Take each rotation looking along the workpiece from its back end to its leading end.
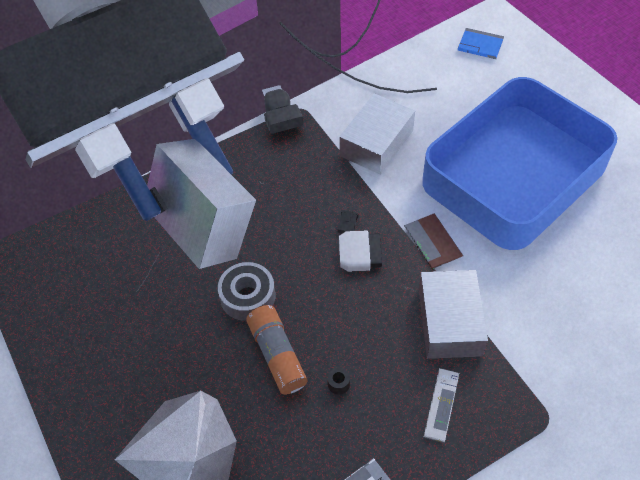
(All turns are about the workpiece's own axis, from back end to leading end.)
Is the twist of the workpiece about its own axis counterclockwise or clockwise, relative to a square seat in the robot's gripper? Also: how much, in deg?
counterclockwise, 22°
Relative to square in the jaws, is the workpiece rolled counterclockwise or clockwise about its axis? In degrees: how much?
counterclockwise, 22°
